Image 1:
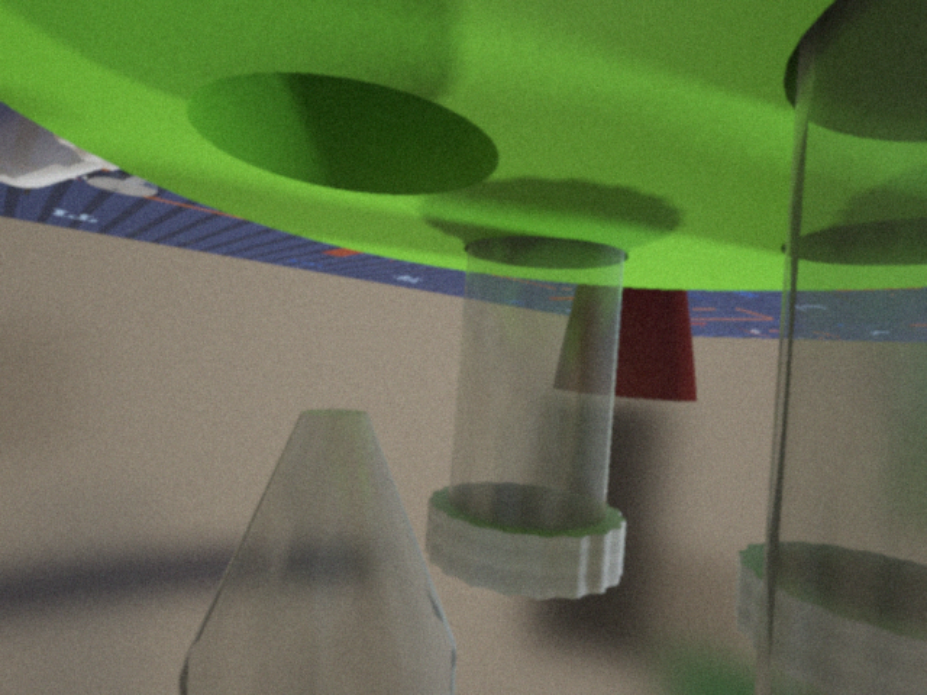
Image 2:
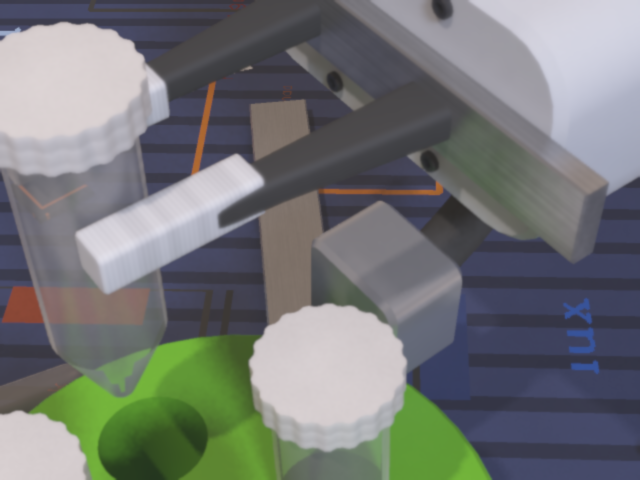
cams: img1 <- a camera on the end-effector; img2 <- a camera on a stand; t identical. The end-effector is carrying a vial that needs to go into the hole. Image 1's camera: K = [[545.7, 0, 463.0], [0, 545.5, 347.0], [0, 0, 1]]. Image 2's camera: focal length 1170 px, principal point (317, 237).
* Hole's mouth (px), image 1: (351, 150)
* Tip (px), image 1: (334, 412)
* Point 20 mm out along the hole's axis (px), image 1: (332, 373)
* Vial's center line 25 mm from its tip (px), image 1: (324, 673)
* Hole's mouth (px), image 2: (152, 440)
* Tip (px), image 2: (121, 386)
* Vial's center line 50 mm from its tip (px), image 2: (88, 232)
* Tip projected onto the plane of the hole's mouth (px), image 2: (137, 448)
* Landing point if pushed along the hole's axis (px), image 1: (355, 166)
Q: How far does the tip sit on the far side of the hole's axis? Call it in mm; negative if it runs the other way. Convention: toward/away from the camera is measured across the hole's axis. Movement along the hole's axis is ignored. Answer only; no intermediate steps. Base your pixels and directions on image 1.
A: 4.2
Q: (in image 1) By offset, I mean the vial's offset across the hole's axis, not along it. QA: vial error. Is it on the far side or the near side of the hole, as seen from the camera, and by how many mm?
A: Far side, 4.2 mm
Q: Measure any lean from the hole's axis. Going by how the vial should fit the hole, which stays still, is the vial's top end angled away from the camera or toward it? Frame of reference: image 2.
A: The top end is angled 2 degrees toward the camera.
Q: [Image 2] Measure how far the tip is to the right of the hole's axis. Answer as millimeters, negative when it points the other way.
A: -4.1
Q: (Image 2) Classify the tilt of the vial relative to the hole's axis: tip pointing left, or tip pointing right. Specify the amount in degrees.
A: Left, 1 degree
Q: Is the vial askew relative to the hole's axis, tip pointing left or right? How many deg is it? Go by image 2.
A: Left, 1 degree
